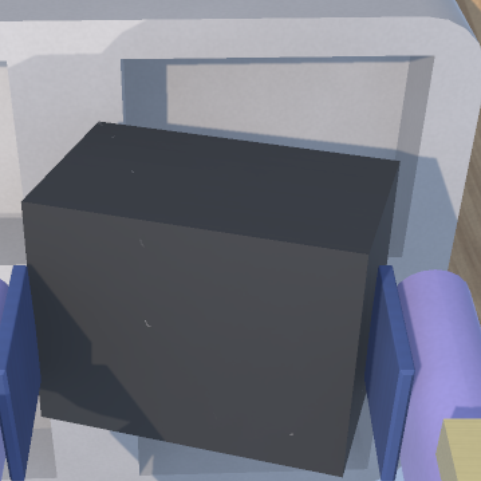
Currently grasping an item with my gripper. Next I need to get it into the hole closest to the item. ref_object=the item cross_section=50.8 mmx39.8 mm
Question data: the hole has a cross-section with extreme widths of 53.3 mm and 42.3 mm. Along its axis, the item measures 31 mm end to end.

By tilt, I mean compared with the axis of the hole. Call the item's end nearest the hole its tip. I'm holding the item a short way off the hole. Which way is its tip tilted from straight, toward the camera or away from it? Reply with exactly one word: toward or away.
away
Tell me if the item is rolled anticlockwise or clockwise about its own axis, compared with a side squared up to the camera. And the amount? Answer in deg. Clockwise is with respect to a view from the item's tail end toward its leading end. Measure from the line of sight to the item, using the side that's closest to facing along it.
anticlockwise, 23°
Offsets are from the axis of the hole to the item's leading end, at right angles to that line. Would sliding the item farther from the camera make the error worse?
Yes
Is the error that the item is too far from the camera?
Yes
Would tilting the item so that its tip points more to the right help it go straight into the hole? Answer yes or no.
no
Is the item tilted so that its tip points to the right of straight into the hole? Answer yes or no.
yes
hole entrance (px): (272, 165)
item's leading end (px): (240, 247)
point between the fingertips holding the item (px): (202, 320)
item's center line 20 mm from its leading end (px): (208, 306)
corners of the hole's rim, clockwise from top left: (120, 59), (435, 55), (402, 257), (129, 262)
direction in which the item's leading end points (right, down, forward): [0.28, -0.54, 0.79]
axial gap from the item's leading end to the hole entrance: 17 mm
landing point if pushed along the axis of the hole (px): (233, 195)
